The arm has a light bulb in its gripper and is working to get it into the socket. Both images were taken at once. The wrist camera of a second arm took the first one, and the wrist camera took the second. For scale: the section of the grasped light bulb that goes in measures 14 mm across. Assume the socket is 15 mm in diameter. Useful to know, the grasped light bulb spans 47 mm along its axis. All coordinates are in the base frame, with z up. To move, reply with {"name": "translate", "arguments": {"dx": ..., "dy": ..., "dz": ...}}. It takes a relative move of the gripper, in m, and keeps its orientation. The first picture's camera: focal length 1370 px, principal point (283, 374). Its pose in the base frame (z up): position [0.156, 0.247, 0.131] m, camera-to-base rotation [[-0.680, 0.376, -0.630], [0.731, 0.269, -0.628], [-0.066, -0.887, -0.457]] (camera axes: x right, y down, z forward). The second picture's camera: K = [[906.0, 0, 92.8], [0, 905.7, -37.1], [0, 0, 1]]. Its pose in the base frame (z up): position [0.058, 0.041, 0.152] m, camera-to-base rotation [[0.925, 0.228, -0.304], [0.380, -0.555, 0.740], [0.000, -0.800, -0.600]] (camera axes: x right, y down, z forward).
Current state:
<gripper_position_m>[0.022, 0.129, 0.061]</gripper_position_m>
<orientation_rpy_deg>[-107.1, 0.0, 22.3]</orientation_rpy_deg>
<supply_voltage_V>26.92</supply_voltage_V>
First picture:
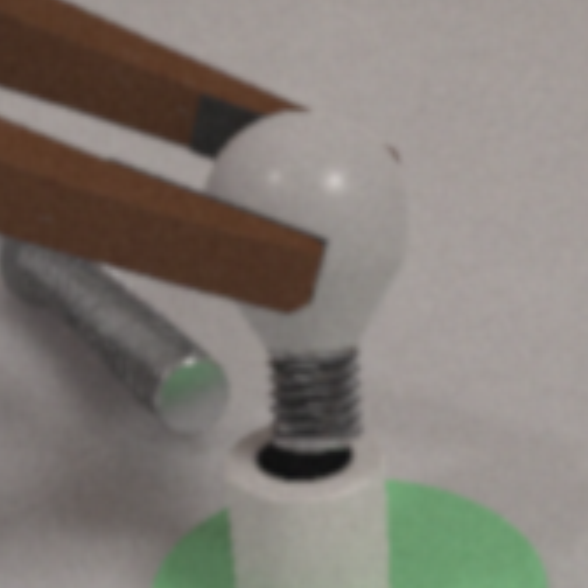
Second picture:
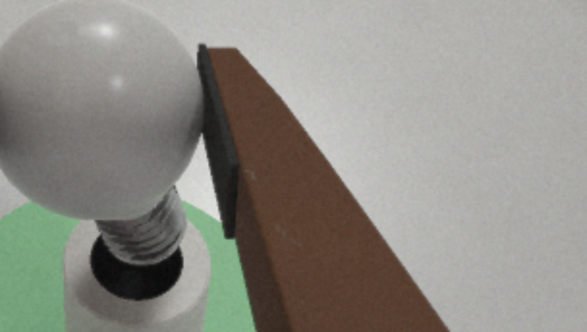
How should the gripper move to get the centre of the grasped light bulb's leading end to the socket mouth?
{"name": "translate", "arguments": {"dx": 0.000, "dy": -0.003, "dz": -0.004}}

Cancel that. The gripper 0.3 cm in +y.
{"name": "translate", "arguments": {"dx": 0.000, "dy": 0.003, "dz": 0.000}}
